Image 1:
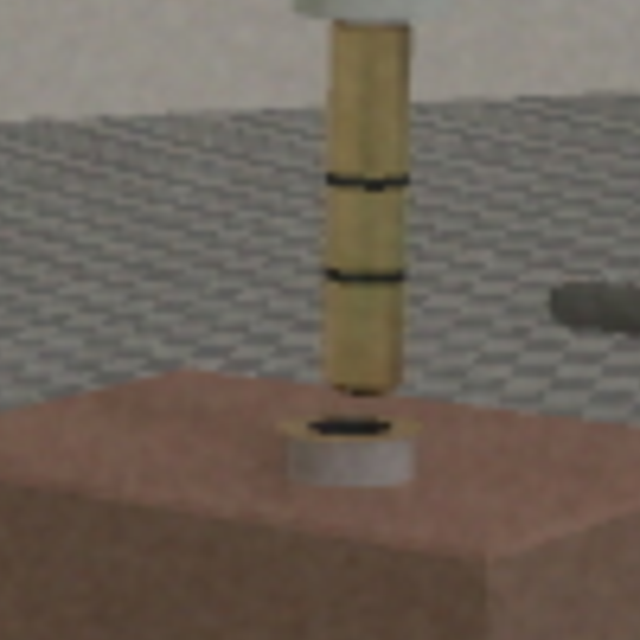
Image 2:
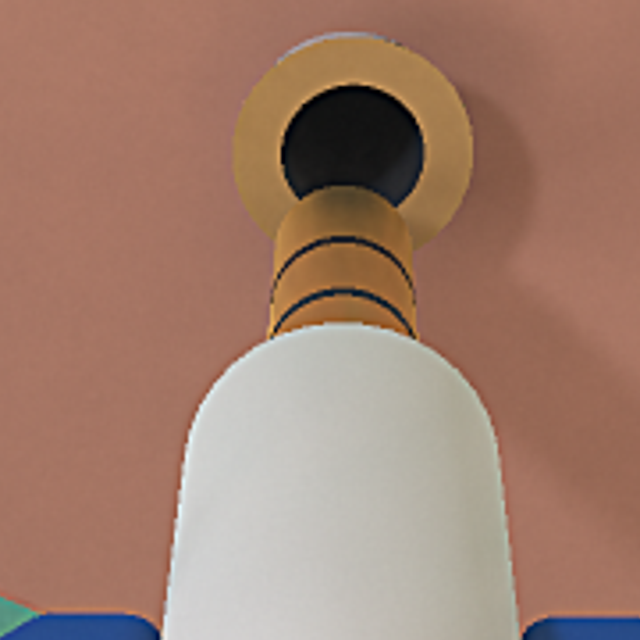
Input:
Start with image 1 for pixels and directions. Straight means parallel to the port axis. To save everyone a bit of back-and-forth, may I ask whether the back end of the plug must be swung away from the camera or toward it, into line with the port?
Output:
Away
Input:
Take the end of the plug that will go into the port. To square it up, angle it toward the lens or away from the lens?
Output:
Toward the lens
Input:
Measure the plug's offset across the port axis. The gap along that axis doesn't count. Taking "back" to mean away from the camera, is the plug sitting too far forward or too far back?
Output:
too far back
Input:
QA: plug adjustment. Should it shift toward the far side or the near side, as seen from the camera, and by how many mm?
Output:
Near side, 3.6 mm
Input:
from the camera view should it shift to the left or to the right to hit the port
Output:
to the left
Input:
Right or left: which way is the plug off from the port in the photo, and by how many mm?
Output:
Right, 1.1 mm
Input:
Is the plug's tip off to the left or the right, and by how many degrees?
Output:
The left, 2°
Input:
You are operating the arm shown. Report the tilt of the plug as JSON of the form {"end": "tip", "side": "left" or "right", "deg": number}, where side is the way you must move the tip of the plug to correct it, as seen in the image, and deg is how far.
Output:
{"end": "tip", "side": "right", "deg": 2}
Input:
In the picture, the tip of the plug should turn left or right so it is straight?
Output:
right
